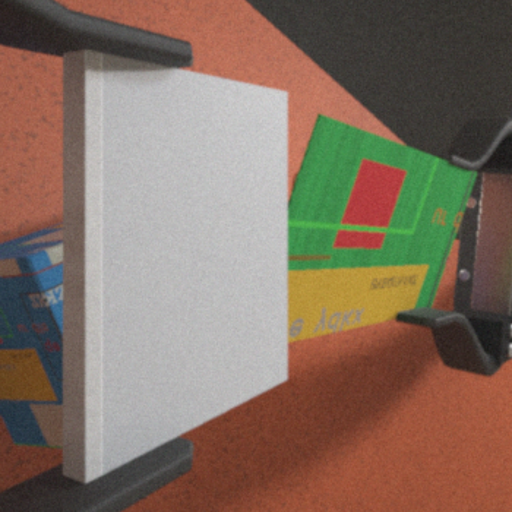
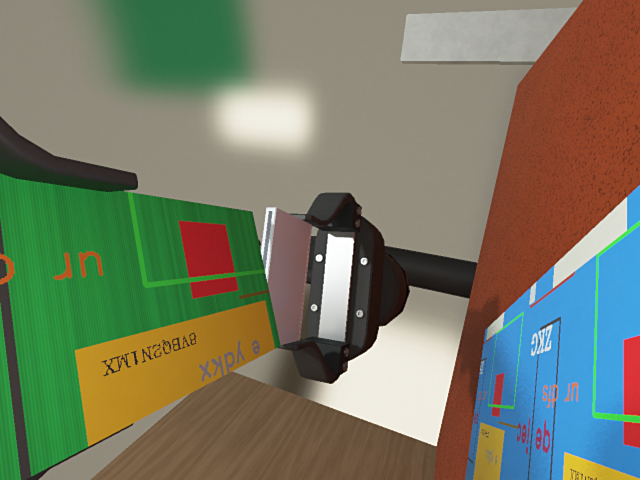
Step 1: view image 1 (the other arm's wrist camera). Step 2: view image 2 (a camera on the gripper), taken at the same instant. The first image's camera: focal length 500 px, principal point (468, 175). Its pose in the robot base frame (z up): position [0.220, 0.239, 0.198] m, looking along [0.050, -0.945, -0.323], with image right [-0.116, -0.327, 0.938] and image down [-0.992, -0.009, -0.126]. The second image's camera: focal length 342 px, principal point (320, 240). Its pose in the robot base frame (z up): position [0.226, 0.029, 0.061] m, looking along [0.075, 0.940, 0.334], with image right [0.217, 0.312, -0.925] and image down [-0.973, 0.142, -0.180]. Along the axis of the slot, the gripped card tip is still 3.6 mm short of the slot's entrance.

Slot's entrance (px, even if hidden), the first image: (279, 235)
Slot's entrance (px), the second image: (262, 276)
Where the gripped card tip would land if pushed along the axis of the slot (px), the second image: (270, 277)
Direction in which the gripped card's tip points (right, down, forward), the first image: [-0.41, -0.14, -0.90]
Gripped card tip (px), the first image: (278, 232)
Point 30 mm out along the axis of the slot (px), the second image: (214, 271)
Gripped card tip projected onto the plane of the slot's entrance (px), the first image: (265, 234)
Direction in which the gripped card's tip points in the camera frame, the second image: [0.41, 0.02, 0.91]
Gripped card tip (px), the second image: (265, 277)
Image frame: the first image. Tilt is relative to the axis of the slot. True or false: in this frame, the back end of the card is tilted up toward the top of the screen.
False
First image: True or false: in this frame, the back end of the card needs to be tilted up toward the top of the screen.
True
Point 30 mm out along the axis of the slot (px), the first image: (364, 222)
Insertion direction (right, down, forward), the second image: [0.38, 0.15, 0.91]
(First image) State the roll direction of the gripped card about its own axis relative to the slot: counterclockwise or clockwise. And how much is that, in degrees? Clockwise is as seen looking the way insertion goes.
17° counterclockwise
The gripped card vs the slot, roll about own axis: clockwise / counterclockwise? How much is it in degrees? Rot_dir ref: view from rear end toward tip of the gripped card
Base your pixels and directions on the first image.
17° counterclockwise
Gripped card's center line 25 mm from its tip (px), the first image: (350, 236)
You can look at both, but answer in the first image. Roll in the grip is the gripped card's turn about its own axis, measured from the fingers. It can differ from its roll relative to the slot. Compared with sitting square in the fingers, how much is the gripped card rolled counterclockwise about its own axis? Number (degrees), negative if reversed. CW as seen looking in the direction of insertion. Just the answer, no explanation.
+15
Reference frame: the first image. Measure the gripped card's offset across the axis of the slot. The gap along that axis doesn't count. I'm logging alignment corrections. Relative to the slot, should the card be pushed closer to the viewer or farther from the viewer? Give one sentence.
It should be pushed closer to the viewer.
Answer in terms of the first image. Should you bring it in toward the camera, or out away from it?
In toward the camera
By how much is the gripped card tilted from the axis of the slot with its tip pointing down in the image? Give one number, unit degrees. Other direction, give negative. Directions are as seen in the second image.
-8
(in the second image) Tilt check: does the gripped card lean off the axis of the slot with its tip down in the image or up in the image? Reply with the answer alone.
Up
